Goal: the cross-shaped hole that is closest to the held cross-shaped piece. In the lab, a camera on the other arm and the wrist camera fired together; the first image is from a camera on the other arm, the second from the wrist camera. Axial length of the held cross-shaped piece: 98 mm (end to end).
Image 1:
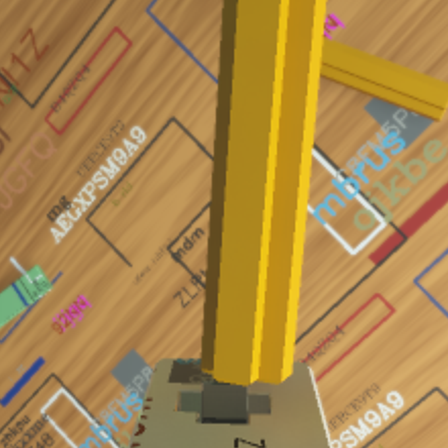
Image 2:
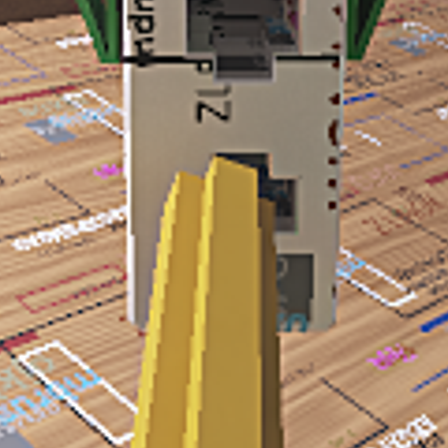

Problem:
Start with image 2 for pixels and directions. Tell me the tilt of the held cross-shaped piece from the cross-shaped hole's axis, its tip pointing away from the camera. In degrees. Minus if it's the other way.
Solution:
-9
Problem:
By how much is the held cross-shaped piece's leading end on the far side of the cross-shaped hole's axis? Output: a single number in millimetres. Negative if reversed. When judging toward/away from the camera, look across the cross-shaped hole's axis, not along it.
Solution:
-3.4
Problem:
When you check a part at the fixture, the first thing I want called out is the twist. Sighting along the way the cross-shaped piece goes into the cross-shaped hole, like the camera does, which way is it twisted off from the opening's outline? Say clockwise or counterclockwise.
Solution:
clockwise
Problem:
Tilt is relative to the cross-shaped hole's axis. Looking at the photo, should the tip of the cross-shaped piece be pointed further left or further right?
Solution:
It should be pointed further left.
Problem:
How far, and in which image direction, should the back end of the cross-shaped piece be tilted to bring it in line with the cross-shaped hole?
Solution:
3° to the right
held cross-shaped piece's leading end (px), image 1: (245, 375)
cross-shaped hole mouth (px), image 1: (224, 401)
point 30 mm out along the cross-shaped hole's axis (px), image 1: (227, 250)
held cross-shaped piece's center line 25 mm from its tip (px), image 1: (256, 240)
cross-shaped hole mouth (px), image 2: (242, 206)
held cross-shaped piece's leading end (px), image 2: (218, 202)
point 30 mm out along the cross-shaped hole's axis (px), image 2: (250, 274)
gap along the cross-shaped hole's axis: 7.0 mm
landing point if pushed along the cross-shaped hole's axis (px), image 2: (218, 189)
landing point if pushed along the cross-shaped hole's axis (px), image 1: (244, 409)
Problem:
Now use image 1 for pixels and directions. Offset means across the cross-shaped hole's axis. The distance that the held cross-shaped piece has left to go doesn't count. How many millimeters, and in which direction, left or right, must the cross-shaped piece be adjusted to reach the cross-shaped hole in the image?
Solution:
4.0 mm, left
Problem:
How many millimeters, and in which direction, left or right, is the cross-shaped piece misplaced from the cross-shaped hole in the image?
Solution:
4.0 mm, right
